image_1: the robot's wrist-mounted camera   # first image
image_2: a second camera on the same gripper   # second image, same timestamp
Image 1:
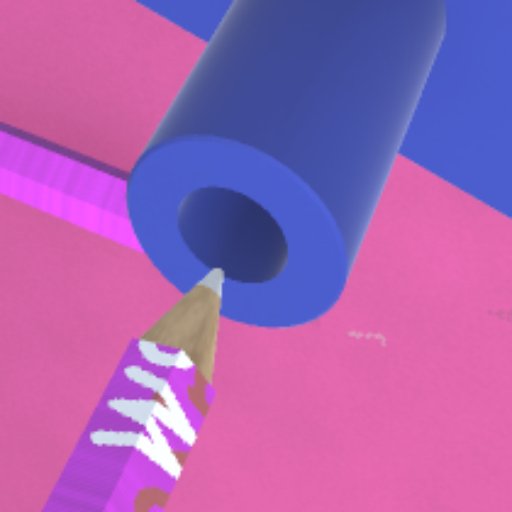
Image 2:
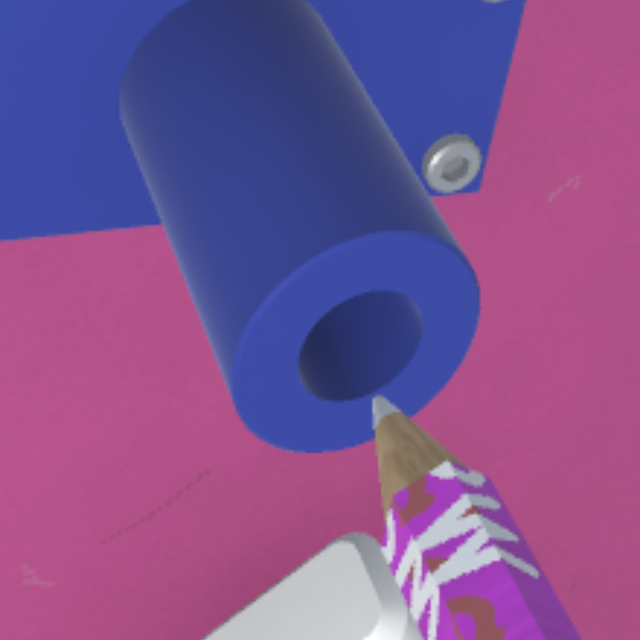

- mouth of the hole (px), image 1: (231, 235)
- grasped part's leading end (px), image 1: (218, 271)
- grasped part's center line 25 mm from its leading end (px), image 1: (115, 483)
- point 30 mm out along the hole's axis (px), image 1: (113, 471)
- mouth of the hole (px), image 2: (361, 346)
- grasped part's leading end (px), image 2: (377, 400)
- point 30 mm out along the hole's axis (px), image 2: (494, 613)
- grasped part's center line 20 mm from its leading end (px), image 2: (466, 571)
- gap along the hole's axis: 6 mm
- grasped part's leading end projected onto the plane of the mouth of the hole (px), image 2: (355, 355)
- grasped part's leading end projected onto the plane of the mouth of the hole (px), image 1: (238, 231)
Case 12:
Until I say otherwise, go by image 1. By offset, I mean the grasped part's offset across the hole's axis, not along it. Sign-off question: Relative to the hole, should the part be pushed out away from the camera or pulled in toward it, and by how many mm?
Out away from the camera, 1 mm
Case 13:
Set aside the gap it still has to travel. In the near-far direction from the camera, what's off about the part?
It's too near the camera.
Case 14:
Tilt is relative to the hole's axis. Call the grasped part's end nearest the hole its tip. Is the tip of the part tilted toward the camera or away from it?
toward
